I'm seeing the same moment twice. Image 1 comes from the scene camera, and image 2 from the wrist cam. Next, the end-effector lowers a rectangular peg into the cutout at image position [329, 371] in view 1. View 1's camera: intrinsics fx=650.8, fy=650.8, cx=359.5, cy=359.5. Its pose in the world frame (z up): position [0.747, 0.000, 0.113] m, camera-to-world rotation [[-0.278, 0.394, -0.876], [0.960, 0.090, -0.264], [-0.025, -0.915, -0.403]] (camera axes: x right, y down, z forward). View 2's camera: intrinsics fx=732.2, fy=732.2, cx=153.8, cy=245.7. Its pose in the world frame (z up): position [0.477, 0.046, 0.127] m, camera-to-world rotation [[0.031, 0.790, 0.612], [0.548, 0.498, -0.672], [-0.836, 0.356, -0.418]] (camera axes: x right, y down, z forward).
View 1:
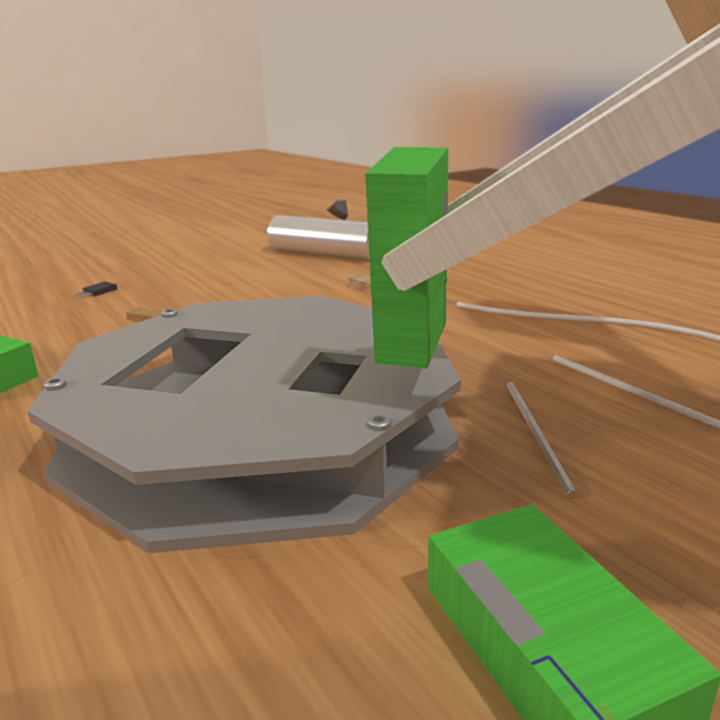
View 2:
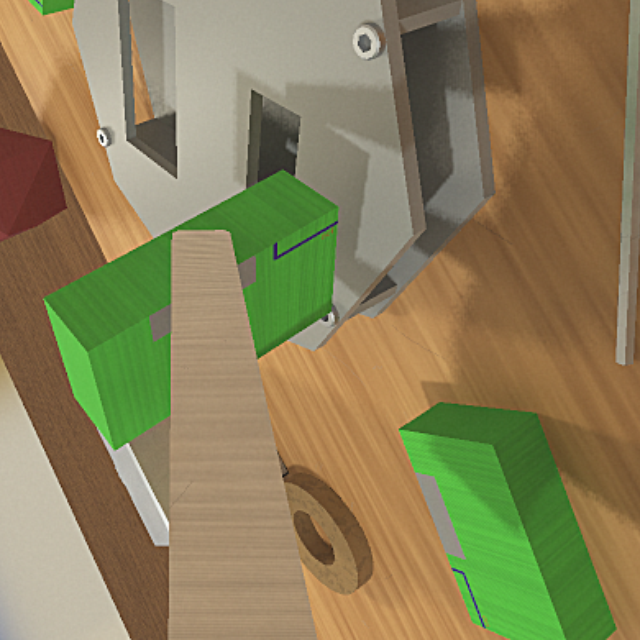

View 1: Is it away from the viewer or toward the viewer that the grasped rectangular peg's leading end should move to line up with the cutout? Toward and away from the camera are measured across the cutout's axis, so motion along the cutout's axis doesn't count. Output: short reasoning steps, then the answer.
View 1: leading end at (412, 342), cutout at (329, 371)
View 2: leading end at (307, 242), cutout at (270, 160)
Let g be the gap along the axis, d the offset away from view 1's camera, and s the offset to the right in view 1
s ≈ 26.0 mm
In view 1 it looks 7.7 mm out along the axis: 0.91 g + 0.42 d - 0.03 s = 7.7
In view 2 it looks 18.4 mm across the axis (down is positive): -0.92 d + 0.4 s = 18.4
Solving: g = 13.3 mm, d = -8.7 mm
Answer: Away
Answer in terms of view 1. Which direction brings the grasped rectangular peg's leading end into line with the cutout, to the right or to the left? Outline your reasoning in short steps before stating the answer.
Leading end at (412, 342), cutout at (329, 371)
Gap along the axis ≈ 13.4 mm
Pushed straight in, it lands at (411, 382)
Its miss has a component of 82.1 px to the right
Scale that way ≈ 3.16 px/mm
Offset = 82.1 / 3.16 = 26.0 mm
Answer: Left
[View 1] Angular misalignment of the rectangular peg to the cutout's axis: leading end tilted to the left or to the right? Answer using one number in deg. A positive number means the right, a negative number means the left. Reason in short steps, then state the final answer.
Leading end at (412, 342)
50 mm back along its center line: (409, 175)
If it were straight, that would be at (413, 171)
The difference has a component of 5.4 px to the left
At about 3.75 px/mm, that's 5.4 / 3.75 = 1.4 mm
Its back end leans asin(1.4 / 50) = 2° that way, so its leading end points to the right
Answer: 2
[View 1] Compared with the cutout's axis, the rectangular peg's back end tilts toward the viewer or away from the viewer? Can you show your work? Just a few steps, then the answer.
Leading end at (412, 342)
50 mm back along its center line: (409, 175)
If it were straight, that would be at (413, 171)
The difference has a component of 3.2 px toward the viewer
At about 0.58 px/mm, that's 3.2 / 0.58 = 5.5 mm
Its back end leans asin(5.5 / 50) = 6° that way, so its leading end points away from the viewer
Answer: Toward
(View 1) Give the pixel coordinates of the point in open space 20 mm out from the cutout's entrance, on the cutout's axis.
(326, 313)
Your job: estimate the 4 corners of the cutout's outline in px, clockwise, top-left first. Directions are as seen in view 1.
(320, 351), (367, 355), (339, 395), (287, 389)
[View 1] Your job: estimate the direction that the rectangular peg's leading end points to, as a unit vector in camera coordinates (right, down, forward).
[0.05, 0.86, 0.50]
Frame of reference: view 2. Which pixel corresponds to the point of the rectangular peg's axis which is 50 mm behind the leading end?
(99, 365)
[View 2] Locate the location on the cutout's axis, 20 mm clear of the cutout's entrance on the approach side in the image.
(202, 187)
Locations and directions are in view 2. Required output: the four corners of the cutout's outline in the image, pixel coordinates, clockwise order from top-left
(251, 89), (300, 116), (289, 229), (245, 197)
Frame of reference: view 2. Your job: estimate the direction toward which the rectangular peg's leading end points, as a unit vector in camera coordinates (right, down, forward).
[0.83, -0.45, 0.35]
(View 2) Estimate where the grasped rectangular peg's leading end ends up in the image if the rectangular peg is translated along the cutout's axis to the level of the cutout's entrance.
(355, 220)
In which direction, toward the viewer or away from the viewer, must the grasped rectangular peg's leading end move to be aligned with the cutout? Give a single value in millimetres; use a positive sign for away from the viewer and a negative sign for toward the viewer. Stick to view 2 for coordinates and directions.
19.1
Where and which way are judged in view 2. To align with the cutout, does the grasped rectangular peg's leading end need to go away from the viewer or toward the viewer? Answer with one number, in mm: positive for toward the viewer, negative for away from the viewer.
-19.1
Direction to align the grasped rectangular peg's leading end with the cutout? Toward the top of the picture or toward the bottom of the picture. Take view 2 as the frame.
Up
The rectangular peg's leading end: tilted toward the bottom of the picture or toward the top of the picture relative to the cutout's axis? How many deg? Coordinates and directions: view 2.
Up, 5°
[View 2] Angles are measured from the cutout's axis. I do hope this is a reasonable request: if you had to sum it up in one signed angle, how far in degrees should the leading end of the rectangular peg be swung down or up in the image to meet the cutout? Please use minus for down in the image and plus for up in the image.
-5°
